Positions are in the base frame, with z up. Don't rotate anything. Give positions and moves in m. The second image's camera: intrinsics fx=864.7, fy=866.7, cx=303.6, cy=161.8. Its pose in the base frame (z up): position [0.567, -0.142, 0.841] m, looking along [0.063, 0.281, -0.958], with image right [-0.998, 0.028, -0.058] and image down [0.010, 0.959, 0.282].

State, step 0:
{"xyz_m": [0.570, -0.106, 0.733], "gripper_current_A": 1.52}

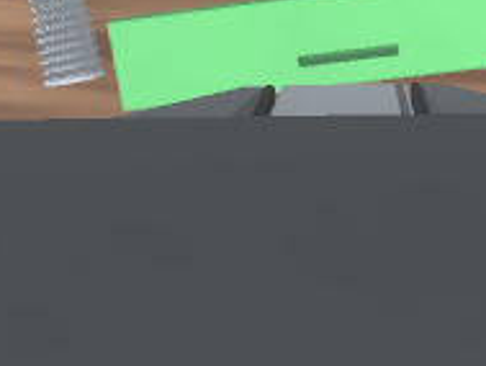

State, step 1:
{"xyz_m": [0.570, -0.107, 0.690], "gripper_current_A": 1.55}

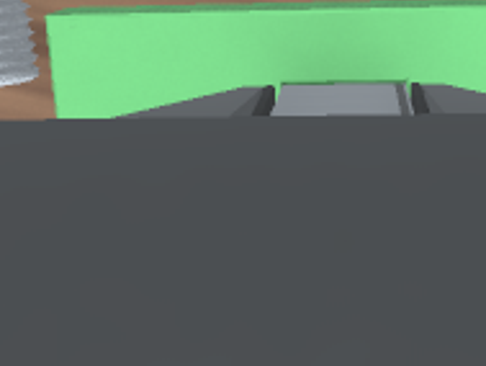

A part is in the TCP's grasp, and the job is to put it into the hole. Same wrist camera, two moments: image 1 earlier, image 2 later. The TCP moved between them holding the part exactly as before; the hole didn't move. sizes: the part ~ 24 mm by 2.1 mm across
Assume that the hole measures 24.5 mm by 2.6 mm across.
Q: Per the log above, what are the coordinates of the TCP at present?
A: [0.570, -0.107, 0.690]
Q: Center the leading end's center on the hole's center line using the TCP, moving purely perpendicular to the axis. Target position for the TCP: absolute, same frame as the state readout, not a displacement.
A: [0.570, -0.107, 0.690]
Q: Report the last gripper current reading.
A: 1.55 A
